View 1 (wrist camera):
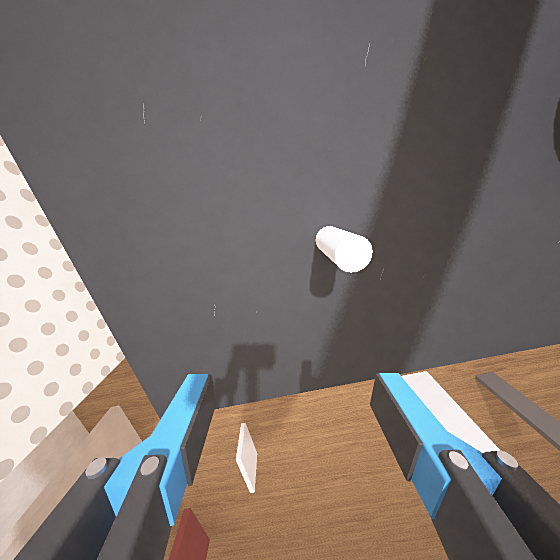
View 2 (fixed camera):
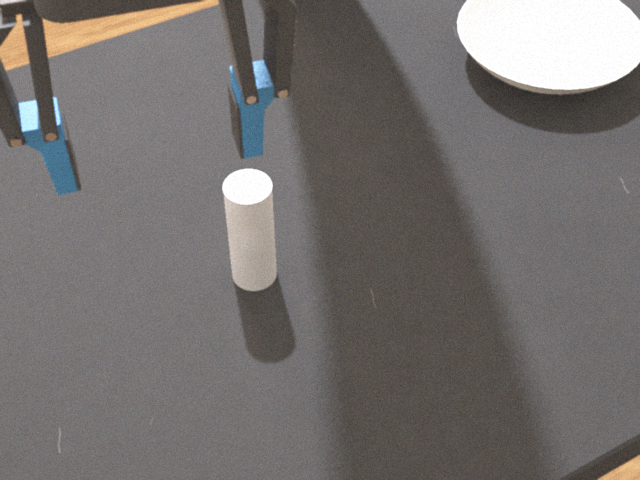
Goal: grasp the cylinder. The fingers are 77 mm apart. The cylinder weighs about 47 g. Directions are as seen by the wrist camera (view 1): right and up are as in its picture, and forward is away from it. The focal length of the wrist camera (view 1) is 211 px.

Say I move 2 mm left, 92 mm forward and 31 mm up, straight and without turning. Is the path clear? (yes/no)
yes

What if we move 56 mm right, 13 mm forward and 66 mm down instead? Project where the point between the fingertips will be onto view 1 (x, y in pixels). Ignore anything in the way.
(395, 498)

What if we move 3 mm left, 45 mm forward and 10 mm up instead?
(285, 342)

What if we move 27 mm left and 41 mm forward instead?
(250, 358)

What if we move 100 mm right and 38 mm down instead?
(500, 469)

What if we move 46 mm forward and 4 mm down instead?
(289, 361)

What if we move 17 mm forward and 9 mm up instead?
(292, 357)
